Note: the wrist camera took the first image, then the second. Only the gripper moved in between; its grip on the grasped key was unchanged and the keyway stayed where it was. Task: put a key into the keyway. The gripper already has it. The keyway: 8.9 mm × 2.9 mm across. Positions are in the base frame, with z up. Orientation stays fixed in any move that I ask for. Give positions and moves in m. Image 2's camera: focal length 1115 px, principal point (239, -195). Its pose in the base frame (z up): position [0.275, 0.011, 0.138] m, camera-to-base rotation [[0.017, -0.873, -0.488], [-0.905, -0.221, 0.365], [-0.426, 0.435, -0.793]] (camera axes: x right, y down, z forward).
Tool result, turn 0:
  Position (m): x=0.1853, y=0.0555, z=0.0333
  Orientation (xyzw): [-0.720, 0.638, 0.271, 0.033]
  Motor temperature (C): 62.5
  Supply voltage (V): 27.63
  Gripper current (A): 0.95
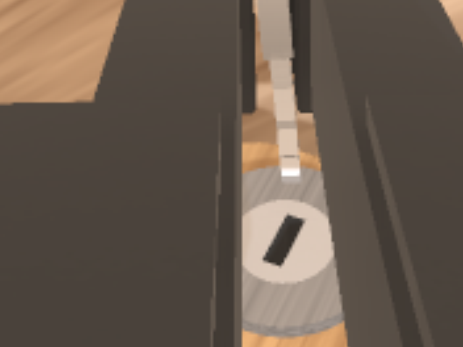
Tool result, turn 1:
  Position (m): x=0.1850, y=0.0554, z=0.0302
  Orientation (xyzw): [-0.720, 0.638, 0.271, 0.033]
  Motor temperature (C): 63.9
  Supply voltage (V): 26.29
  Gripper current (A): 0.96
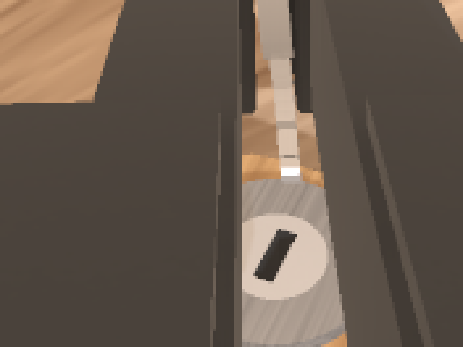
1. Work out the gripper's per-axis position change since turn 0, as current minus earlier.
x=-0.0003, y=-0.0001, z=-0.0031
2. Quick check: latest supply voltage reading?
26.29 V
